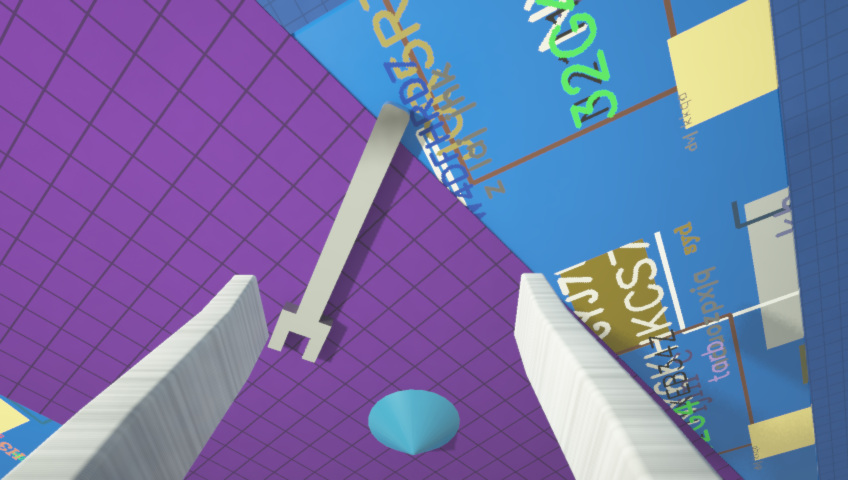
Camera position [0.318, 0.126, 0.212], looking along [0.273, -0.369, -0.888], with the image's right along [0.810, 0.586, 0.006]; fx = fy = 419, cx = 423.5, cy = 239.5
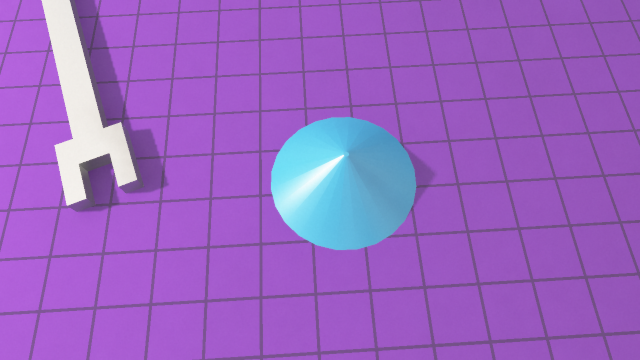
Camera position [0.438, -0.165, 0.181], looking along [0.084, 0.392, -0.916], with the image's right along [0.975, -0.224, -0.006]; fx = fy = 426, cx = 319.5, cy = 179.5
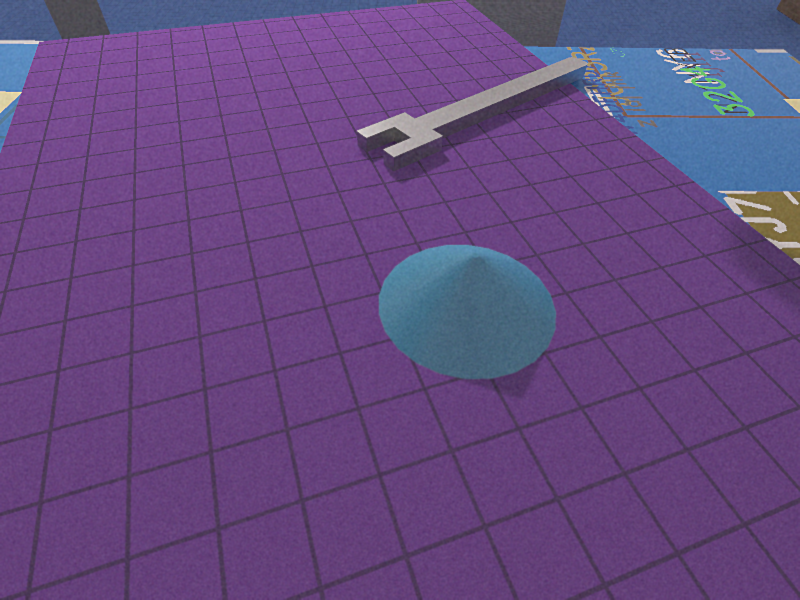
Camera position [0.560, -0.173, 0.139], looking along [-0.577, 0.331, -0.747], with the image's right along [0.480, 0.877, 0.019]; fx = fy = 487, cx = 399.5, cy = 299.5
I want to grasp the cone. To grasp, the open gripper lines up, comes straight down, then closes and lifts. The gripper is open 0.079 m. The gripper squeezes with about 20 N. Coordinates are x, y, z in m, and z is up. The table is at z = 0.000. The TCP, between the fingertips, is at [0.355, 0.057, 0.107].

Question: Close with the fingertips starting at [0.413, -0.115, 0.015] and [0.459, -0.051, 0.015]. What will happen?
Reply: The fingers miss it, and close on air.
